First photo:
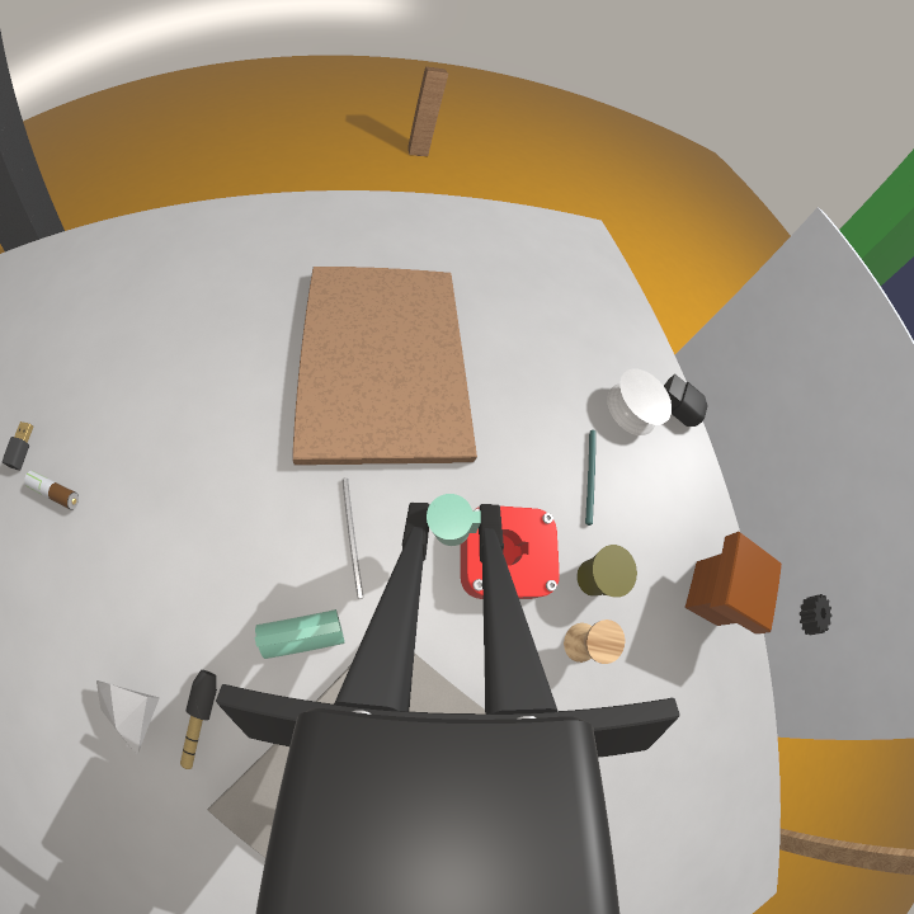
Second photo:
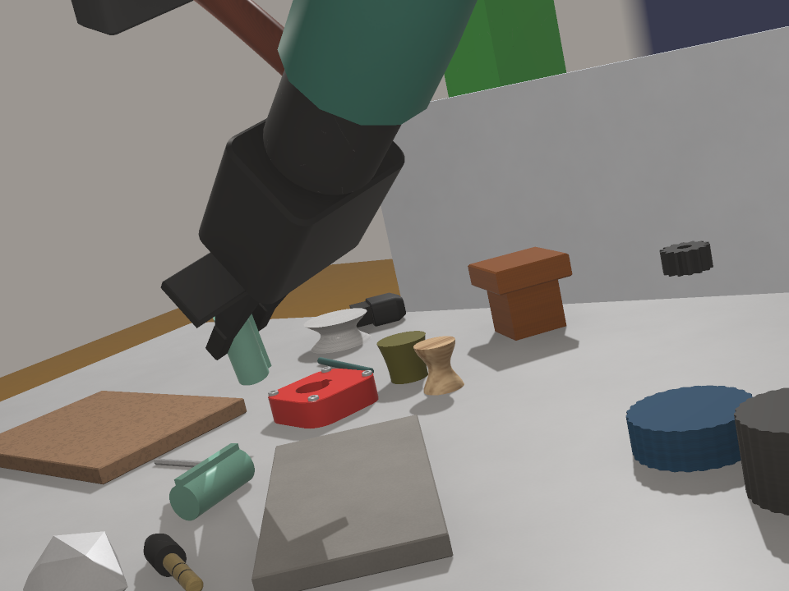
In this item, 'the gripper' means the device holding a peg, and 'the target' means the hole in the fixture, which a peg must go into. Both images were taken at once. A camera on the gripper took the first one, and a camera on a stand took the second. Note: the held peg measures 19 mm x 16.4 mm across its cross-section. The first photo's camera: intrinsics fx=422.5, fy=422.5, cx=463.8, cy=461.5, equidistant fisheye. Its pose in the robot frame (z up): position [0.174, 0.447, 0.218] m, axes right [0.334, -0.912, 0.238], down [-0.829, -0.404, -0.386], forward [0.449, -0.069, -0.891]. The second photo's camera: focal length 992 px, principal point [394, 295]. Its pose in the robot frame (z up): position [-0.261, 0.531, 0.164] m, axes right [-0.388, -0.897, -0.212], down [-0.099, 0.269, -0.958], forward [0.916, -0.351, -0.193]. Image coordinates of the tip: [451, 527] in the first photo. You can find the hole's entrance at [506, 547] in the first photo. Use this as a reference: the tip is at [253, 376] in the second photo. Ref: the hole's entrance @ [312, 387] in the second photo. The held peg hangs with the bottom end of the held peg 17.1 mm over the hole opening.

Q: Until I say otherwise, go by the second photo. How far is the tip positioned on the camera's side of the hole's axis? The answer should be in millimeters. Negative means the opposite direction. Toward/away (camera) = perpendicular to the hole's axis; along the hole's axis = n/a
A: 13.9
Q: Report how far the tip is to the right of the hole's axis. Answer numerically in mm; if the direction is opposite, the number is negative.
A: -28.1
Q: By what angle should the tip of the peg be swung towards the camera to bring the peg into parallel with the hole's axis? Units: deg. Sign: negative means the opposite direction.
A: 15
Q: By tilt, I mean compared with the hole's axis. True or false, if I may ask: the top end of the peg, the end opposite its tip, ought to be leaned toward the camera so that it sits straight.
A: False
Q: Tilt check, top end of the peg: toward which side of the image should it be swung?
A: Right
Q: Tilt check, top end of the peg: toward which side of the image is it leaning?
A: Left
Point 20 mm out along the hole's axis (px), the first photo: [520, 538]
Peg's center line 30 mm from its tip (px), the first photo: [450, 519]
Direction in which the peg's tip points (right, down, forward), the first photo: [-0.01, 0.26, 0.97]
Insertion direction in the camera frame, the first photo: [-0.24, 0.39, 0.89]
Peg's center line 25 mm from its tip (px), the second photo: [237, 335]
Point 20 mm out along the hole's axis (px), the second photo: [303, 351]
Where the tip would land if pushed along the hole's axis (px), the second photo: [261, 407]
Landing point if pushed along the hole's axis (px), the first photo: [444, 536]
